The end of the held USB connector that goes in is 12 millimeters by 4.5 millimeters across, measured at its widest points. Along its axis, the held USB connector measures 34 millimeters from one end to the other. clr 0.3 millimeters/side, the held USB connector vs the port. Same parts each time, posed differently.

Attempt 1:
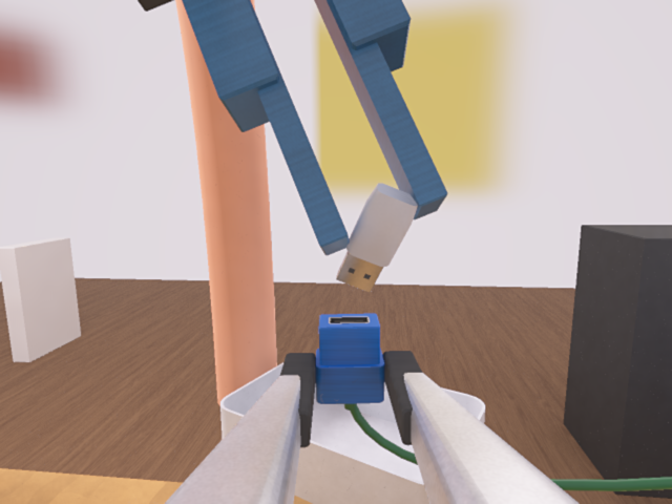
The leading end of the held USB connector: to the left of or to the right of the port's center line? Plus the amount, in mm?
Right, 1.6 mm
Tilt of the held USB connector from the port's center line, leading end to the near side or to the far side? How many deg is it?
Far side, 22°
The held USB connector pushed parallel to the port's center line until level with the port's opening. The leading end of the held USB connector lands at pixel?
[353, 319]
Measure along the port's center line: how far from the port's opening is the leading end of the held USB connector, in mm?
12.9 mm

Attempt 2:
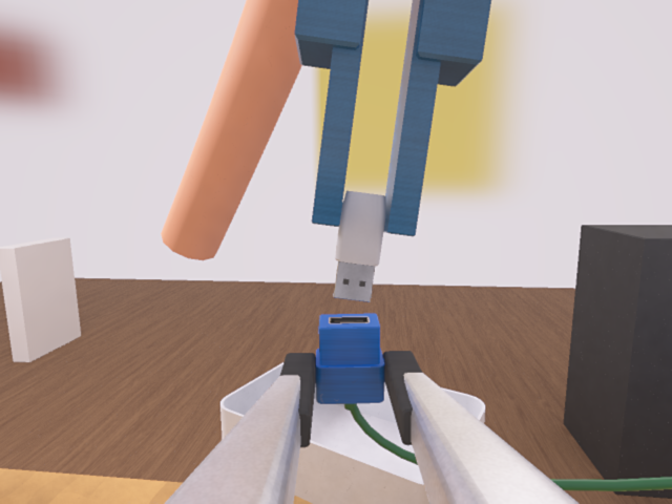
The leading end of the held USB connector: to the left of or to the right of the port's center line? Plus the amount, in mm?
Right, 1.0 mm
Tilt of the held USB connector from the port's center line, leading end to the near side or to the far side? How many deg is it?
Near side, 8°
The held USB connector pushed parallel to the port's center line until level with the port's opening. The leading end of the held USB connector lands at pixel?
[351, 321]
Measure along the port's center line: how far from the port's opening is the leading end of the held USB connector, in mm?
7.9 mm

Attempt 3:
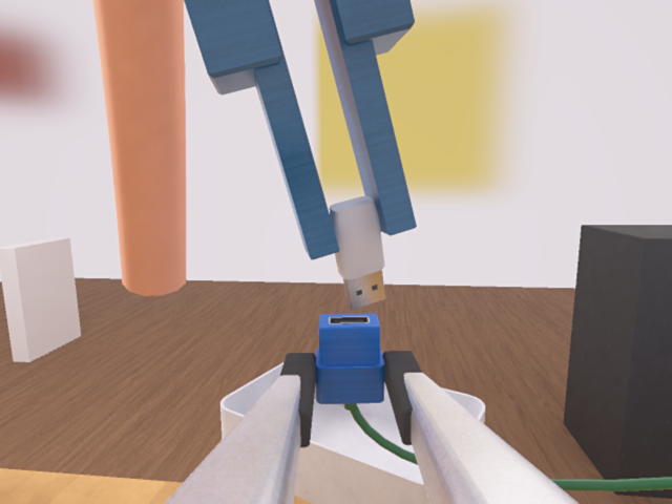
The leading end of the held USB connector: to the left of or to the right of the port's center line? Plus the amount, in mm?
Right, 5.9 mm
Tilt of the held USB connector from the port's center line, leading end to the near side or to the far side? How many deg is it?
Far side, 15°
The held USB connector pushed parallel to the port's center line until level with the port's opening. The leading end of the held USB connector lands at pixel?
[366, 321]
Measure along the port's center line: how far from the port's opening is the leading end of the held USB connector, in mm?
6.9 mm

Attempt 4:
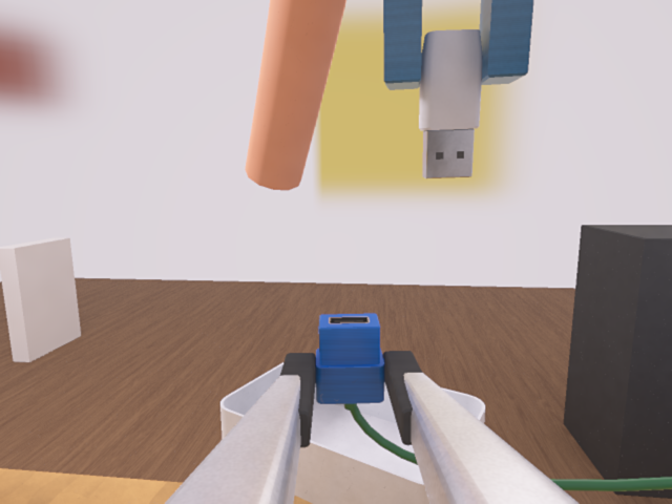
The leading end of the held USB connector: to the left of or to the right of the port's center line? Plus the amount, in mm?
Right, 28.0 mm
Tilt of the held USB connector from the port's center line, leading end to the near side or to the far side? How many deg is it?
Far side, 3°
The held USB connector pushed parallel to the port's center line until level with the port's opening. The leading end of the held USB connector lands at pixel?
[440, 344]
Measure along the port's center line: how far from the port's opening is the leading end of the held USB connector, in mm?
47.2 mm

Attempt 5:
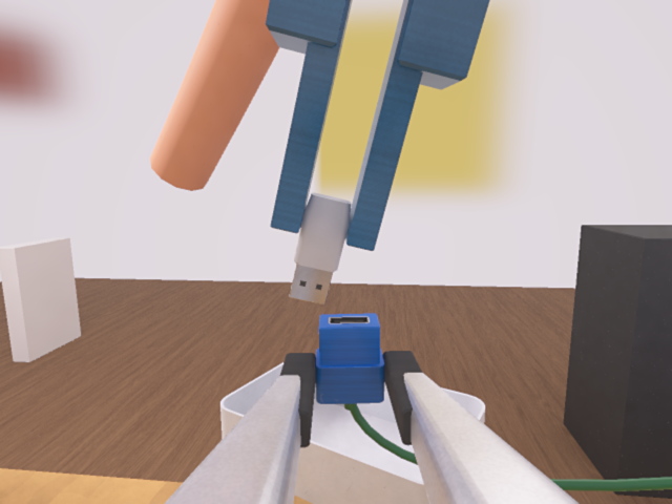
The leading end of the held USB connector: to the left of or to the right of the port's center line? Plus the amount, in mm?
Left, 13.6 mm
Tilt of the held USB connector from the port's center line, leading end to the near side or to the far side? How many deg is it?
Far side, 3°
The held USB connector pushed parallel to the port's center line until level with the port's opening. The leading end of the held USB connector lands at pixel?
[308, 320]
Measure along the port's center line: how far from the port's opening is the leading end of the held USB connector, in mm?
7.5 mm

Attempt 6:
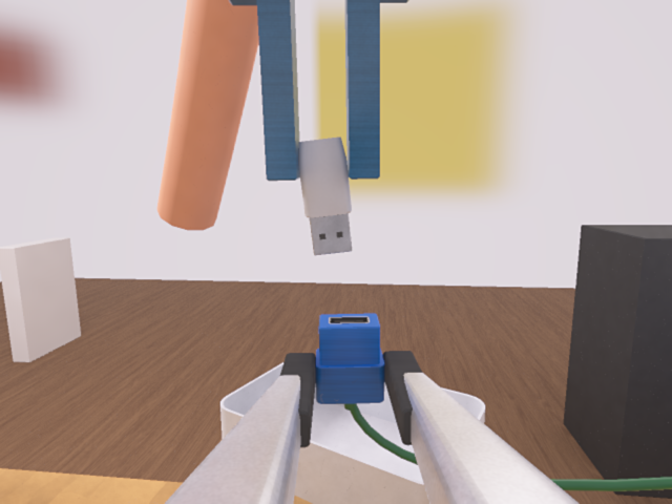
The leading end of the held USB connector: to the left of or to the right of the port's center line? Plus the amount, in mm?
Left, 4.7 mm
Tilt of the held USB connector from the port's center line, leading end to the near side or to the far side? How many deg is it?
Far side, 1°
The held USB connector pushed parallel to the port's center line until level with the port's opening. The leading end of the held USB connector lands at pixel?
[334, 323]
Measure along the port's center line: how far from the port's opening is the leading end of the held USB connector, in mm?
24.0 mm

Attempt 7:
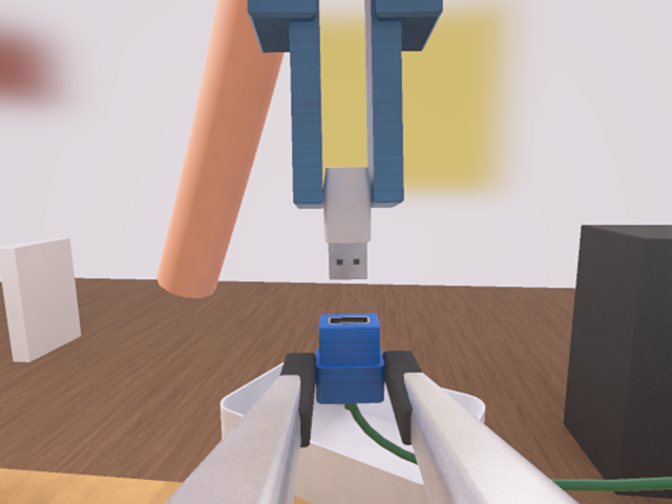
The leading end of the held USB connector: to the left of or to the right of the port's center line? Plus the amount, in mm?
Left, 0.2 mm
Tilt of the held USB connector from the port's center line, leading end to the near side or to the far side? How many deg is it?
0°
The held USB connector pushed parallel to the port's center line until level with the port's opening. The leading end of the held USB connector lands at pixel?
[348, 324]
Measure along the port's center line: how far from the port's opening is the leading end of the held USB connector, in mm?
15.6 mm
